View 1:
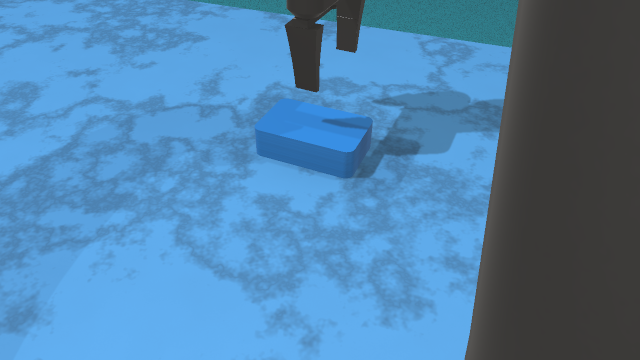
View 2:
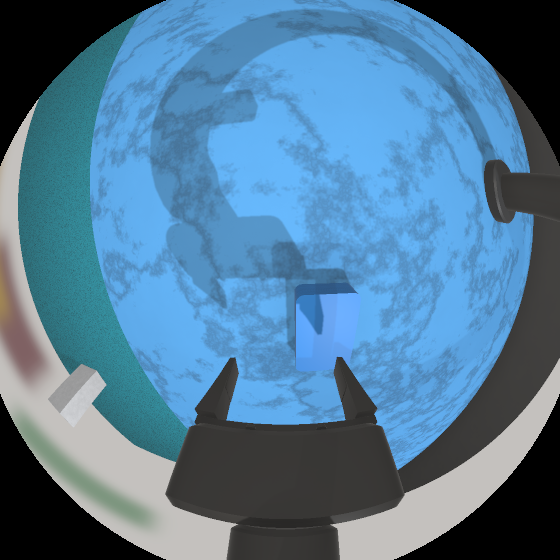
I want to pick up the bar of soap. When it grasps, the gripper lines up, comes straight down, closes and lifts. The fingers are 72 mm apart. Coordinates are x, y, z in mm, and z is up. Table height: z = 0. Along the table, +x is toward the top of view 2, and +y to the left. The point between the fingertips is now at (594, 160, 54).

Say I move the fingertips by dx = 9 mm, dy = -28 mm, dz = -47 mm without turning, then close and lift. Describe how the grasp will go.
It's held firmly, and lifts cleanly.
